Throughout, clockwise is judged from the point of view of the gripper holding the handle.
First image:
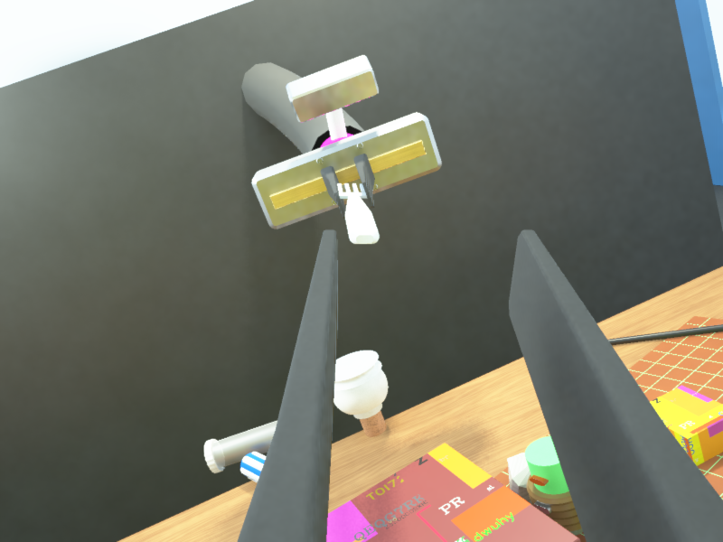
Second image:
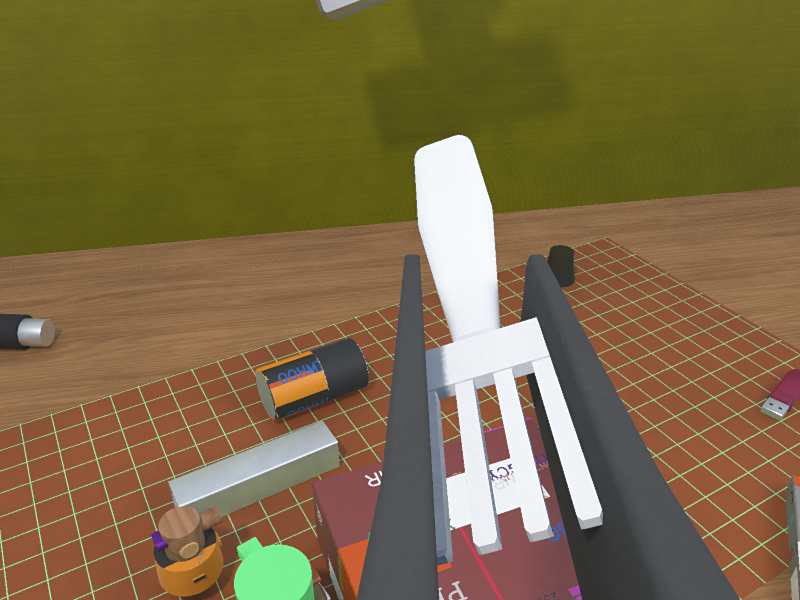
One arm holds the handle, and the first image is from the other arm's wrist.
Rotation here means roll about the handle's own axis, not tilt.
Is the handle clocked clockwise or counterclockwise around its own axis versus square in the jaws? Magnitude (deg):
counterclockwise, 20°

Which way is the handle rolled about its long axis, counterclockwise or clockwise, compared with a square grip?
counterclockwise

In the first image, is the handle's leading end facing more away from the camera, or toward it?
toward

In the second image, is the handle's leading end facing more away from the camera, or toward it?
away
